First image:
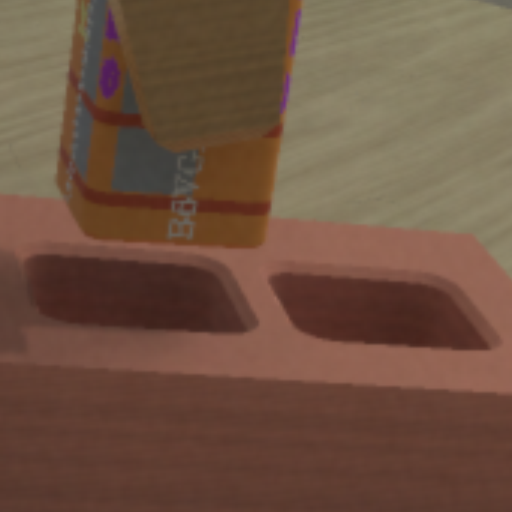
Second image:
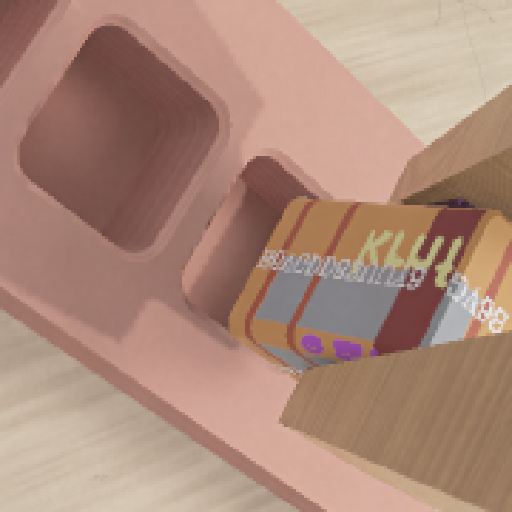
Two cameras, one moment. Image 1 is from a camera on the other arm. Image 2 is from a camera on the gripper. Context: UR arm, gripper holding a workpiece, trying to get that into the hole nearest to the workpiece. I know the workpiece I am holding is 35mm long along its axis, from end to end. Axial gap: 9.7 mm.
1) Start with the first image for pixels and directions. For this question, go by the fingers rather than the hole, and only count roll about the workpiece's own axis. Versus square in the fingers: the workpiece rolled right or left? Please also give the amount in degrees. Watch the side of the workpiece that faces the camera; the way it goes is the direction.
0 degrees

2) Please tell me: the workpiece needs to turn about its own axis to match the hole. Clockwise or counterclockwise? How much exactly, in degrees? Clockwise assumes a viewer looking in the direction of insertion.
2 degrees clockwise

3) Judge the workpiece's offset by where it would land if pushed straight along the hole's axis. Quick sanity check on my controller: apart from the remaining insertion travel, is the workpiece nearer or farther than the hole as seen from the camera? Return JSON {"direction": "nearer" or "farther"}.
{"direction": "nearer"}

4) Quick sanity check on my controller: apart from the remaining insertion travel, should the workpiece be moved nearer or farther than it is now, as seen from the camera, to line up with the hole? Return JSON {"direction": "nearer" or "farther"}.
{"direction": "farther"}

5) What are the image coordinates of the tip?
(158, 216)

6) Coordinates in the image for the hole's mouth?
(135, 286)

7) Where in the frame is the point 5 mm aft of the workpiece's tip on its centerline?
(164, 171)

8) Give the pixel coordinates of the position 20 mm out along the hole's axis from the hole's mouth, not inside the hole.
(161, 113)

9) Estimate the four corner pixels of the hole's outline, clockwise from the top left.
(21, 242), (214, 258), (255, 332), (45, 317)

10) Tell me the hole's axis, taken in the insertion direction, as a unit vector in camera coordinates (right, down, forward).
[-0.18, 0.93, 0.33]

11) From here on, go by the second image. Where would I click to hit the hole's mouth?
(277, 262)

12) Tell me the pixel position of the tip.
(309, 298)

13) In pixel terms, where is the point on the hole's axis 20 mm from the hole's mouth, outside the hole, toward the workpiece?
(374, 278)

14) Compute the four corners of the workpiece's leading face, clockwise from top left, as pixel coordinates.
(293, 197), (386, 272), (324, 395), (225, 326)

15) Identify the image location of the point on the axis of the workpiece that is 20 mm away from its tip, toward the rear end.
(415, 315)

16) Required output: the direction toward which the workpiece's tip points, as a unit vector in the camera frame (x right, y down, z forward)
[-0.52, -0.09, 0.85]

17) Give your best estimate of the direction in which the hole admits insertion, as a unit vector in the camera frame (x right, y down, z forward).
[-0.52, -0.11, 0.85]

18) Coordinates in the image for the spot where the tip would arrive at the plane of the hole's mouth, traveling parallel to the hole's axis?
(265, 289)

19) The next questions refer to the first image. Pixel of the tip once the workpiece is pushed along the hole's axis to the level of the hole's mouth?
(145, 299)

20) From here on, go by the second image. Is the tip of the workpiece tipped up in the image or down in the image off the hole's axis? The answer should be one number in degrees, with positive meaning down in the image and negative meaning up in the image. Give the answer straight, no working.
+1

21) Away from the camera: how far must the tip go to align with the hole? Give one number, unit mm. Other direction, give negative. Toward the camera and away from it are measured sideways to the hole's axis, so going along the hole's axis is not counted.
+1.2

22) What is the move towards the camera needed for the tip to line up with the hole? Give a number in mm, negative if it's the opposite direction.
-1.2
